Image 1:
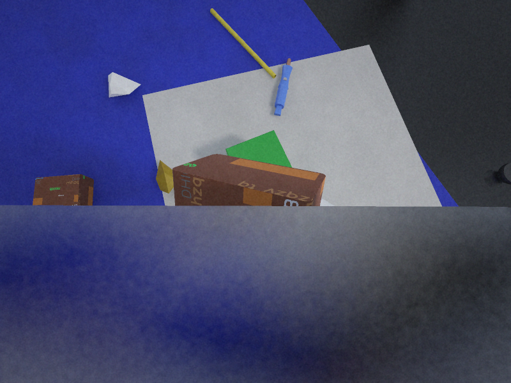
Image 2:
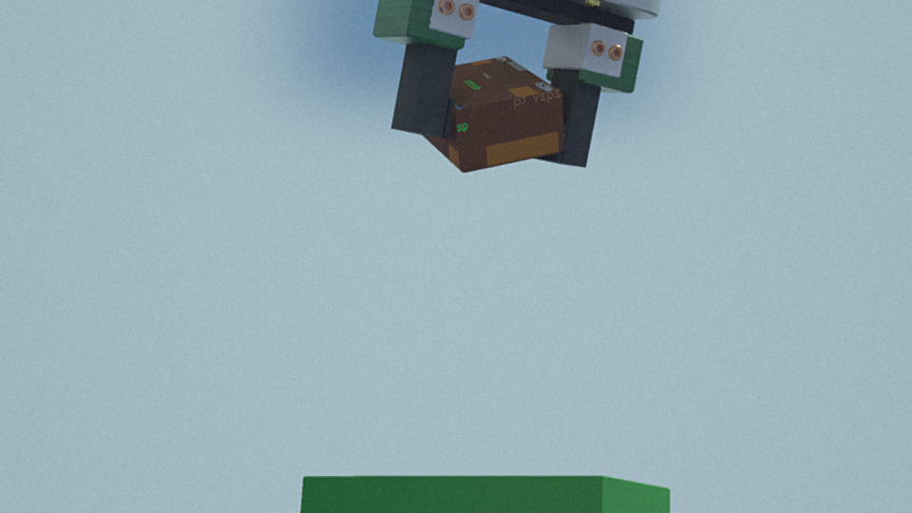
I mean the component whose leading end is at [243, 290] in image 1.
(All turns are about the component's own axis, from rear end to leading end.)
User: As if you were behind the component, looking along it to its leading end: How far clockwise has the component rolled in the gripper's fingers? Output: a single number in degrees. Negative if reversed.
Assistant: 23.8

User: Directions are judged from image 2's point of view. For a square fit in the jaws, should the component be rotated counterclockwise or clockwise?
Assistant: clockwise
